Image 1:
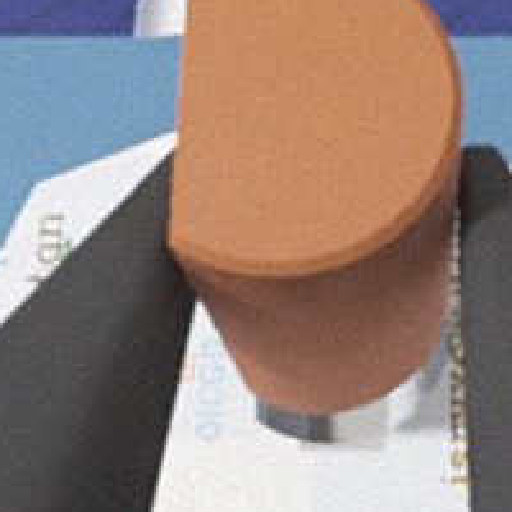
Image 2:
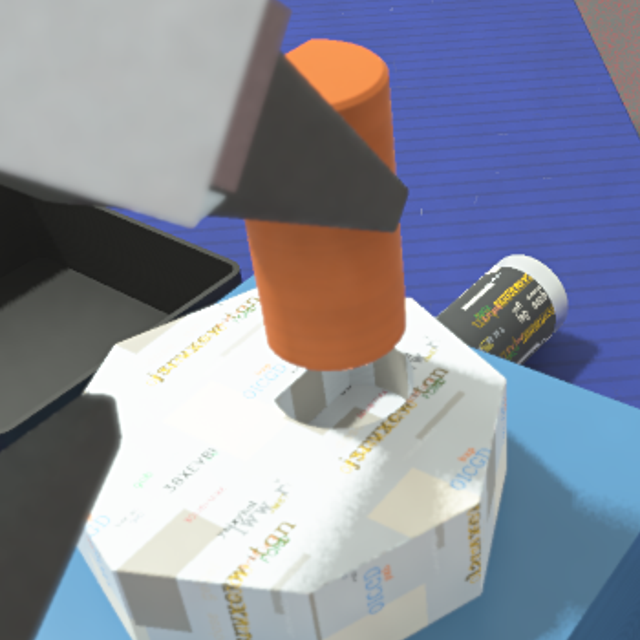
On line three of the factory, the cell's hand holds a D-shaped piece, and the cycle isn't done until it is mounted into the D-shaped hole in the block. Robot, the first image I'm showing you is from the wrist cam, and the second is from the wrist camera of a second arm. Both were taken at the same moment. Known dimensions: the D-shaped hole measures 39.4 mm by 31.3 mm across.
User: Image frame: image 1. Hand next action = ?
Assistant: It's lined up and straight, so guide it straight in.
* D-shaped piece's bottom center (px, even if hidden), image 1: (323,290)
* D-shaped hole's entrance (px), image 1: (330,321)
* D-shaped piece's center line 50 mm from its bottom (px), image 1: (297,170)
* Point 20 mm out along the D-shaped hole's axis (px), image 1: (323,286)
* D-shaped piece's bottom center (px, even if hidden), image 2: (336,329)
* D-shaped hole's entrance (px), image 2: (343,380)
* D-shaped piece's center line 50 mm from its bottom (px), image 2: (314,157)
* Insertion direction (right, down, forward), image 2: [0.03, 0.74, 0.67]
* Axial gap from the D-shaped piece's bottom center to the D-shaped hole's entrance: 17.7 mm
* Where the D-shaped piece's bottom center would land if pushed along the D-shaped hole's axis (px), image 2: (343,380)
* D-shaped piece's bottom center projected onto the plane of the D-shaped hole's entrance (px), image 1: (330,321)
